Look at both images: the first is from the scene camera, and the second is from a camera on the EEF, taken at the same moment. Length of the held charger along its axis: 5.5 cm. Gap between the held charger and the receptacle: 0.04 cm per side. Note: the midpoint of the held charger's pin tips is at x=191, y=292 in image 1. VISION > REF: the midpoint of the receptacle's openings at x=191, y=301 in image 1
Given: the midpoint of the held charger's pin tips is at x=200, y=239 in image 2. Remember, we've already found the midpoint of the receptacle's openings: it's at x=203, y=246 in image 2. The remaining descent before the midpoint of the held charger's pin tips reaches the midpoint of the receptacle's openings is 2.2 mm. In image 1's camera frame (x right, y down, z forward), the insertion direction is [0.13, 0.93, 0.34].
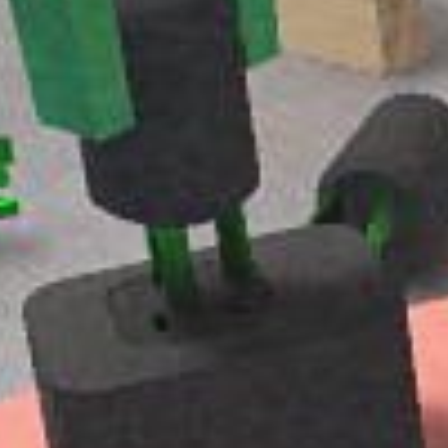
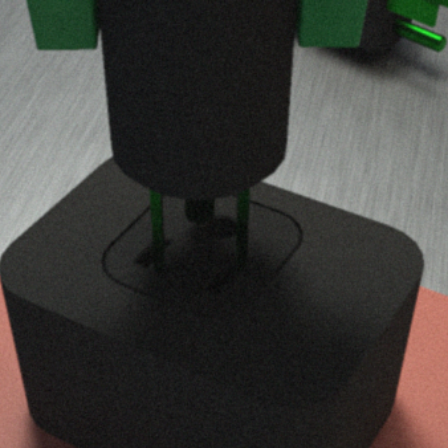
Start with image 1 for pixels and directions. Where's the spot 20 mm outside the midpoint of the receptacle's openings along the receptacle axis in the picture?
x=174, y=192
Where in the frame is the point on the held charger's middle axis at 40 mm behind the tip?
x=155, y=70
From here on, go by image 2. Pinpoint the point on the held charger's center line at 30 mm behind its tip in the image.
x=198, y=65
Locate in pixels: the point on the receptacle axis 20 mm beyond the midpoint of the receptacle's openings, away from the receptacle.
x=202, y=139
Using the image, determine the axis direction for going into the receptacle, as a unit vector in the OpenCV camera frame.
[0.01, 0.66, 0.75]
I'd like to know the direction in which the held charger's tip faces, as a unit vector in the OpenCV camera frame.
[0.01, 0.66, 0.75]
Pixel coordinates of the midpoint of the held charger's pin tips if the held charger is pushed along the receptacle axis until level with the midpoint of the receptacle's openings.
x=200, y=250
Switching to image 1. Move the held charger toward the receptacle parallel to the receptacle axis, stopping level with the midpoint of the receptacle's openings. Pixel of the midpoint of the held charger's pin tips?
x=193, y=304
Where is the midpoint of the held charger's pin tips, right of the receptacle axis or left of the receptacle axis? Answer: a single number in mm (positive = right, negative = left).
0.2
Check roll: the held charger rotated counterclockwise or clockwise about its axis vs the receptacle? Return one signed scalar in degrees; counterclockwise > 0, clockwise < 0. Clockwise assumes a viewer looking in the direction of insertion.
32
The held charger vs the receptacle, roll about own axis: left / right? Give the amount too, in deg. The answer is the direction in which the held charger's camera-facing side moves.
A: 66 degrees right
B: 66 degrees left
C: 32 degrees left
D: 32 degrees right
D
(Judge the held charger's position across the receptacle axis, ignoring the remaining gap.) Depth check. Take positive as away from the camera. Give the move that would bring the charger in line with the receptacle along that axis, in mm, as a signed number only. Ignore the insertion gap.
+1.1
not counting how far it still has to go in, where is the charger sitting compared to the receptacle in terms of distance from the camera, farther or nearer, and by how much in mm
nearer, 1.1 mm
